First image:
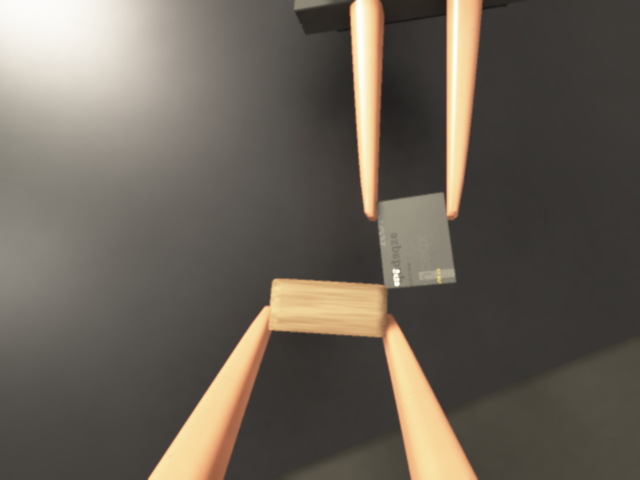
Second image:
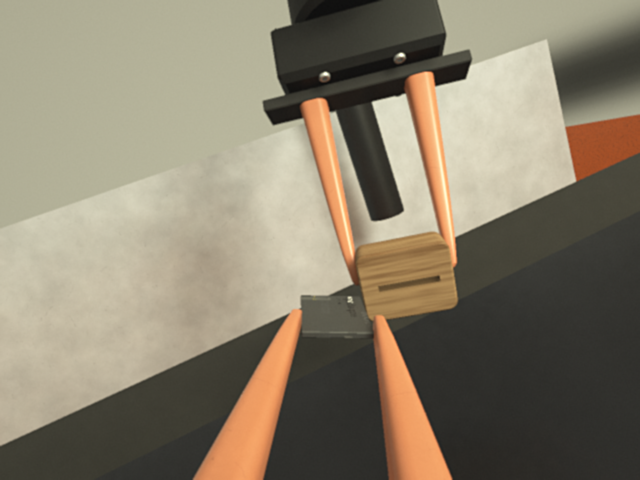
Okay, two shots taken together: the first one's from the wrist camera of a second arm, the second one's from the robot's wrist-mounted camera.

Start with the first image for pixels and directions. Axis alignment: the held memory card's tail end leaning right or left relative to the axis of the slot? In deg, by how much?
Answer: 8 degrees left
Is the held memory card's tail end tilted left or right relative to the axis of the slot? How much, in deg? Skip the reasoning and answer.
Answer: 8 degrees left
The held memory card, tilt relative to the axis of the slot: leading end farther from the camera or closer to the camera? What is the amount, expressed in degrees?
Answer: 1 degree farther
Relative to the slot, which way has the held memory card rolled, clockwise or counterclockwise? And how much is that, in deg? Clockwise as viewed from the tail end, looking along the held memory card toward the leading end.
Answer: 16 degrees clockwise
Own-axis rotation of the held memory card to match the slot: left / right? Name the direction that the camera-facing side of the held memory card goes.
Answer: right
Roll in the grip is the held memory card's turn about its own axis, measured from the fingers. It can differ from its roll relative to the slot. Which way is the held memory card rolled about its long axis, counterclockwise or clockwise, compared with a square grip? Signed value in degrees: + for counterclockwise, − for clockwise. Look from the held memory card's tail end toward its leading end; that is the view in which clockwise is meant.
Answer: 0
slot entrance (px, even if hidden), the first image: (327, 285)
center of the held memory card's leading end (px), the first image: (419, 286)
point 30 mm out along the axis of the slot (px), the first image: (332, 203)
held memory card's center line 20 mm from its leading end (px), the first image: (413, 230)
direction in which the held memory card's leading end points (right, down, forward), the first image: [0.07, 0.98, -0.20]
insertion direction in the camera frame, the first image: [-0.06, 0.98, -0.20]
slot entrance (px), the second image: (409, 283)
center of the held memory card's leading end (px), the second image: (330, 297)
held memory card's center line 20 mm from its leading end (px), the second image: (334, 319)
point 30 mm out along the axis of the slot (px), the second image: (421, 318)
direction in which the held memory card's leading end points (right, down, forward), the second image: [-0.06, -0.24, 0.97]
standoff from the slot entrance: 0.17 cm
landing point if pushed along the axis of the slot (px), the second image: (330, 296)
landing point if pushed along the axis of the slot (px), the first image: (419, 291)
